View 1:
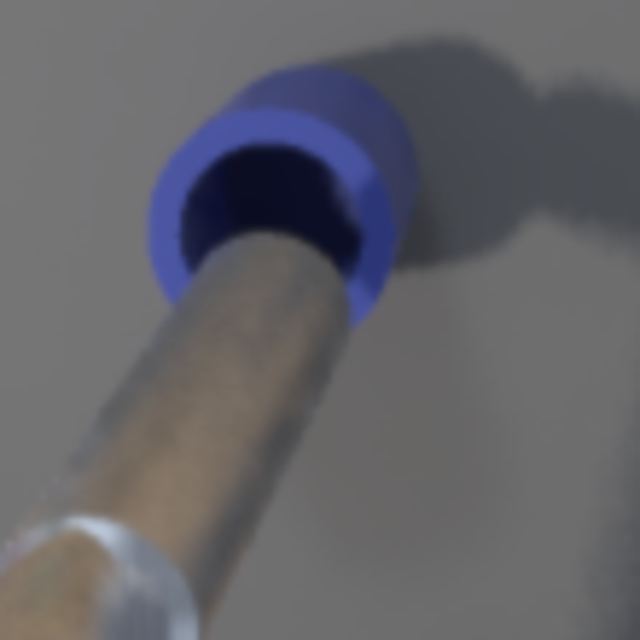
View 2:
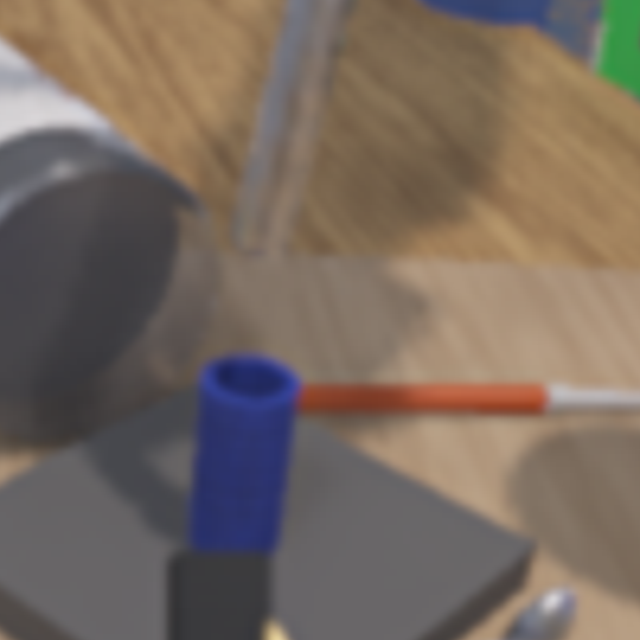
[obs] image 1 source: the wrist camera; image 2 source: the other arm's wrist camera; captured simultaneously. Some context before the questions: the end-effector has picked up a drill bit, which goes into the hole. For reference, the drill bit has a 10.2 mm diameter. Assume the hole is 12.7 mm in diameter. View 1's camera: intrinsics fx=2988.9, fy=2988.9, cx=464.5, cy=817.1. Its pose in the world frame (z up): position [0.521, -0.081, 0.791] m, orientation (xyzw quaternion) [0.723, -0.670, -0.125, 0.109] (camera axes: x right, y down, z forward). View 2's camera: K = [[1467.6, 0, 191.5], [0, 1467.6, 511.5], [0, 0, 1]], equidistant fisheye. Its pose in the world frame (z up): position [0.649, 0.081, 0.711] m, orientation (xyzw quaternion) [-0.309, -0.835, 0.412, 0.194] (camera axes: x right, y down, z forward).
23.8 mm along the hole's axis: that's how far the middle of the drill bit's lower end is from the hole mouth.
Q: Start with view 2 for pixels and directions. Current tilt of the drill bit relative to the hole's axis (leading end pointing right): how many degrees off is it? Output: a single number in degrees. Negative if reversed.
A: -8
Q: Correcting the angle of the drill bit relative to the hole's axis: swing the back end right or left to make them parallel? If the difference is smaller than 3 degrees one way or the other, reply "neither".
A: left
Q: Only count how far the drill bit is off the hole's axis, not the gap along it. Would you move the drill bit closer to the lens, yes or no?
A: Yes
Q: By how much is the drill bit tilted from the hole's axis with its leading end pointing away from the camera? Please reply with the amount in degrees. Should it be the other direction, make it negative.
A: -3
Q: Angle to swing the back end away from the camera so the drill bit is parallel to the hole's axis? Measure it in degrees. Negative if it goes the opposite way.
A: -3
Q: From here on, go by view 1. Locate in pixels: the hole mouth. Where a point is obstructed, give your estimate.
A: [270, 235]
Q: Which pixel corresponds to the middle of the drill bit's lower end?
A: [272, 310]
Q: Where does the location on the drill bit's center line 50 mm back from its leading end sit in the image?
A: [88, 624]
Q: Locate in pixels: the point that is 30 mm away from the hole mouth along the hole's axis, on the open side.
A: [222, 307]
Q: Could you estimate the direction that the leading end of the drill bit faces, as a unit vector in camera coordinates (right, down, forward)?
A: [0.11, -0.44, 0.89]
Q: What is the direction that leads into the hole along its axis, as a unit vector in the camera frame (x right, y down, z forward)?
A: [0.03, -0.33, 0.94]
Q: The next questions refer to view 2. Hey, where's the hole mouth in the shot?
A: [250, 379]
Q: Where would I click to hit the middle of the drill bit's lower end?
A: [257, 246]
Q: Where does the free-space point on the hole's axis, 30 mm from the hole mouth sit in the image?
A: [267, 218]
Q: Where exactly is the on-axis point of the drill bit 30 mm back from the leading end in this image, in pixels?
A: [302, 74]
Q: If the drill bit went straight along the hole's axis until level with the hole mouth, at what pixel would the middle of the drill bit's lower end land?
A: [244, 371]
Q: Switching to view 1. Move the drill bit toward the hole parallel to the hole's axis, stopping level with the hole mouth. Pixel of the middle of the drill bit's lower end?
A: [305, 253]
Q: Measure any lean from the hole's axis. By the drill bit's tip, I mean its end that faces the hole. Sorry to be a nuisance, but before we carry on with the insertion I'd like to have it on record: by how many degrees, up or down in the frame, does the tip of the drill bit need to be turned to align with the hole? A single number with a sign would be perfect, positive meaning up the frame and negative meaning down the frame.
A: -7°
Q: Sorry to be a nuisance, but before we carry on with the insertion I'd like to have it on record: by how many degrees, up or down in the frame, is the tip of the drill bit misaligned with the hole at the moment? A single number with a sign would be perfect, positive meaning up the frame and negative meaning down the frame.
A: +7°
